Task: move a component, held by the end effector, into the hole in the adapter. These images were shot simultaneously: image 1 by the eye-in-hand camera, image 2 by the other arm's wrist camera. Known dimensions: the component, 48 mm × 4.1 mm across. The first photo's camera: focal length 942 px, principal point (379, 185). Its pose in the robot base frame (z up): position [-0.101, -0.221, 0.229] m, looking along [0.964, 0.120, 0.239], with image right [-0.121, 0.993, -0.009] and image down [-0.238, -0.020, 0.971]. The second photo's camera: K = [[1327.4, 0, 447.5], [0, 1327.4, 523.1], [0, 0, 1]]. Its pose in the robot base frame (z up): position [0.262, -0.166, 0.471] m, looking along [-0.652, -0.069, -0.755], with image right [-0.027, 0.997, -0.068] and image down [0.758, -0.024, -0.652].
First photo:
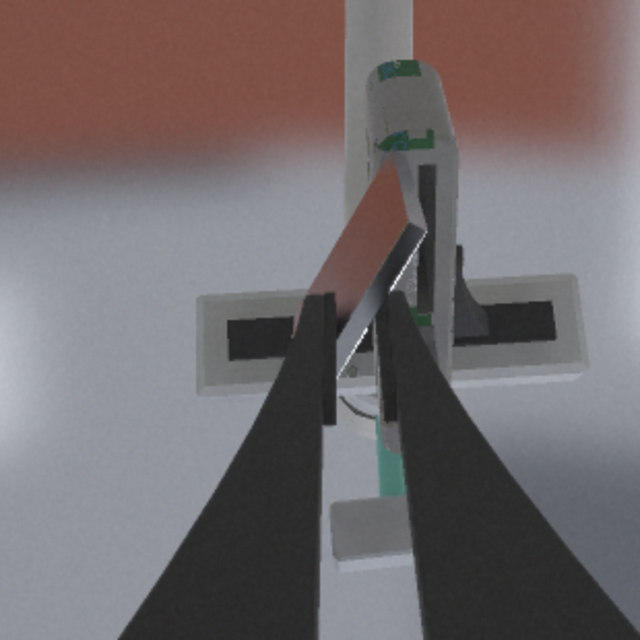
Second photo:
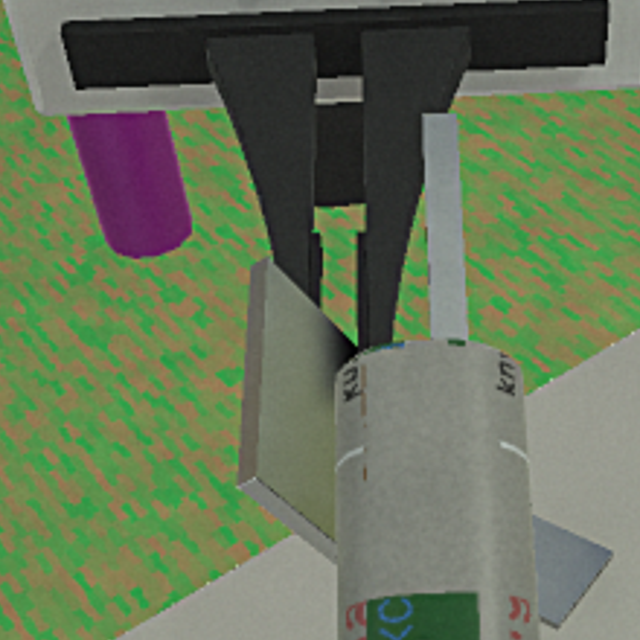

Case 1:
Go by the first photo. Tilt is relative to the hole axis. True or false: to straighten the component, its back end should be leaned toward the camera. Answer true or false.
false
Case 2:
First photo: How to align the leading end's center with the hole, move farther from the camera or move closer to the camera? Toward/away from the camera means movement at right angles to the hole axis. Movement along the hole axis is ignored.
farther
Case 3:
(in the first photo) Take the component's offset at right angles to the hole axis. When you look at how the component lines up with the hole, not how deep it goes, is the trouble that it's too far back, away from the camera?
No
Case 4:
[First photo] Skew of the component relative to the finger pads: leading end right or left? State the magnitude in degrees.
0 degrees
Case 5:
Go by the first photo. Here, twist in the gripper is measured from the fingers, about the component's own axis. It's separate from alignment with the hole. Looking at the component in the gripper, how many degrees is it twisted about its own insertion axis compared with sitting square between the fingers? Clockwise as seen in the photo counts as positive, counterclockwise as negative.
32°
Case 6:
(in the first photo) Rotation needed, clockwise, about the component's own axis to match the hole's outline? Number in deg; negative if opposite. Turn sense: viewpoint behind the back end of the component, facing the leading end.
-32
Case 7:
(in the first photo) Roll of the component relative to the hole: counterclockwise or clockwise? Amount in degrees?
clockwise, 32 degrees
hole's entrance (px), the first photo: (426, 243)
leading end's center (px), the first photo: (349, 236)
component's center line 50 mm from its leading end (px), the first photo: (353, 321)
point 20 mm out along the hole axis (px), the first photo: (435, 294)
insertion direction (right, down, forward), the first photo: [-0.07, -0.56, 0.82]
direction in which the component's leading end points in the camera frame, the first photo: [-0.04, -0.28, 0.96]
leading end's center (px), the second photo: (335, 554)
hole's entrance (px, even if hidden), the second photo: (451, 577)
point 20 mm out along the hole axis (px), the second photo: (446, 465)
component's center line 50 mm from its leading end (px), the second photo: (336, 353)
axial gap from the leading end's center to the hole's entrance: 8 mm
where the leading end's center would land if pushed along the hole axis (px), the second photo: (336, 600)
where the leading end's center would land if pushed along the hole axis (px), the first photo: (348, 216)
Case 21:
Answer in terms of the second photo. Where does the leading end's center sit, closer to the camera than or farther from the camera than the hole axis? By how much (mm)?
farther, 11 mm
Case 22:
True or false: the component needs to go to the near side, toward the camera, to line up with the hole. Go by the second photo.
True
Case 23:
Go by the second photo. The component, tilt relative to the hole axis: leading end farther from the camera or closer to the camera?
closer
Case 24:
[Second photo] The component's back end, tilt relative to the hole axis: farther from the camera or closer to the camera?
farther
